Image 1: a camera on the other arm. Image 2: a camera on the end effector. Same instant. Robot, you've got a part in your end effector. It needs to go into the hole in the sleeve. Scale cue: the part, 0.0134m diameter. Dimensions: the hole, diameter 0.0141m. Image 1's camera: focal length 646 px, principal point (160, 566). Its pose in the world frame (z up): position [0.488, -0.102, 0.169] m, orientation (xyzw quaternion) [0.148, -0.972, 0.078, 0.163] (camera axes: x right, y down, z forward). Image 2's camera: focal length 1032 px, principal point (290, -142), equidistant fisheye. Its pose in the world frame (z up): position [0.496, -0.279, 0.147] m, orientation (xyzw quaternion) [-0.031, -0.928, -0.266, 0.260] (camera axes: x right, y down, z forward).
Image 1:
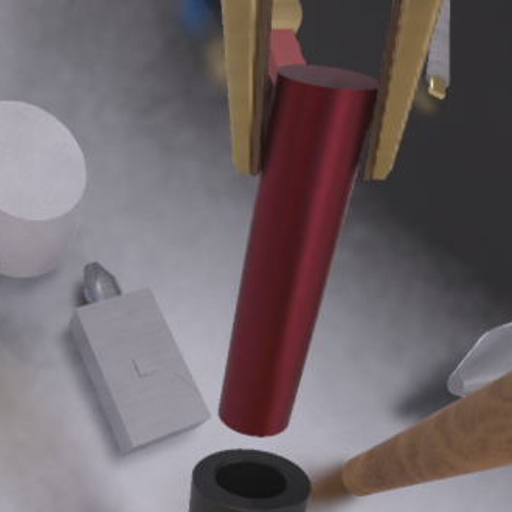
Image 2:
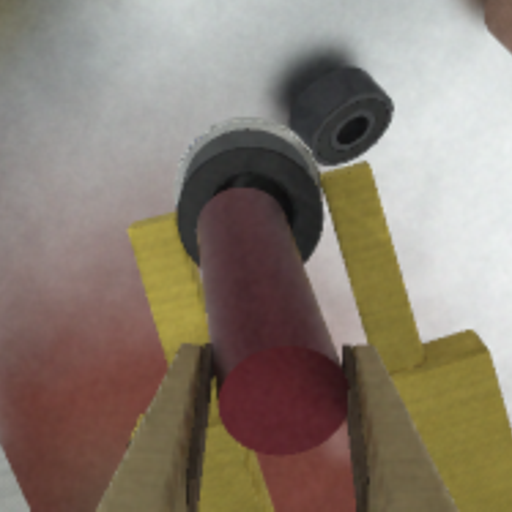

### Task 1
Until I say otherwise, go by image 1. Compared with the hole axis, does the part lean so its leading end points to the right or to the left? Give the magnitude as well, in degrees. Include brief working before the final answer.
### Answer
Leading end at (253, 415)
50 mm back along its center line: (325, 89)
If it were straight, that would be at (302, 81)
The difference has a component of 24.2 px to the right
At about 7.56 px/mm, that's 24.2 / 7.56 = 3.2 mm
Its tail end leans asin(3.2 / 50) = 4° that way, so its leading end points to the left
So: left, 4°
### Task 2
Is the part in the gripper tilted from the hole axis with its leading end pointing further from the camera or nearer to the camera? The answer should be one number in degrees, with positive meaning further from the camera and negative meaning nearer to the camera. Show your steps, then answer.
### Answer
If it were straight, the part would be seen about 64° from end-on
It's seen about 57° from end-on
Its tail end leans 64 - 57 = 7° nearer to the camera, so its leading end points further from the camera
So: 7
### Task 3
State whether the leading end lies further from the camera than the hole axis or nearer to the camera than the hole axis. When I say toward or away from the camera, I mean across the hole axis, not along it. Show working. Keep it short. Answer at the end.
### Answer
Image 1: leading end at (253, 415), hole at (251, 477)
Image 2: leading end at (242, 229), hole at (250, 218)
Let g be the gap along the axis, d the offset away from image 1's camera, and s the offset to the right in image 1
s ≈ -1.4 mm
In image 1 it looks 11.3 mm out along the axis: 0.86 g + 0.51 d = 11.3
In image 2 it looks 1.6 mm out along the axis: 0.23 g - 0.97 d + 0.01 s = 1.6
Solving: g = 12.4 mm, d = 1.3 mm
So: further
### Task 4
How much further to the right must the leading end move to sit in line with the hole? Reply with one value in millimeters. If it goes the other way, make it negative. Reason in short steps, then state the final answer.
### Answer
Leading end at (253, 415), hole at (251, 477)
Gap along the axis ≈ 12.4 mm
Pushed straight in, it lands at (245, 473)
Its miss has a component of 6.9 px to the left
Scale that way ≈ 5.09 px/mm
Offset = 6.9 / 5.09 = 1.4 mm
So: 1.4
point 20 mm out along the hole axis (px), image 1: (266, 380)
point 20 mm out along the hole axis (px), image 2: (253, 250)
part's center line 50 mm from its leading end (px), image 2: (283, 396)
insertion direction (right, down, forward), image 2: [-0.06, 0.12, 0.99]
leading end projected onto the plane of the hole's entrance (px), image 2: (241, 211)
